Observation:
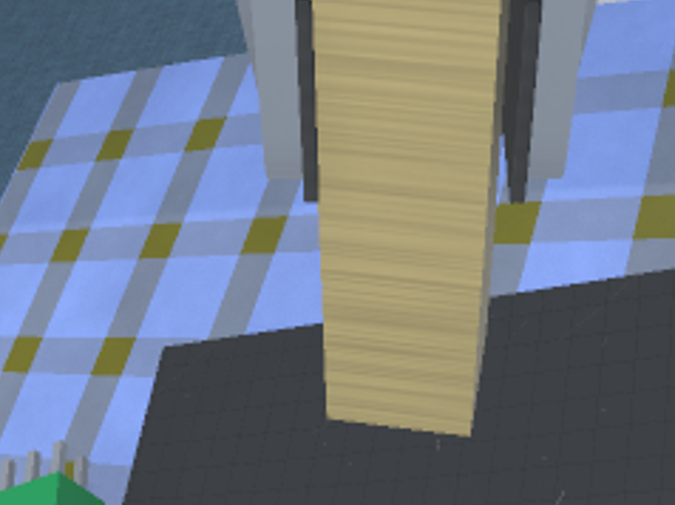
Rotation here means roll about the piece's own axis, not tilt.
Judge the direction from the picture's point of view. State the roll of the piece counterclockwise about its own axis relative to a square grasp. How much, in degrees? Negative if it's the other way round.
-9
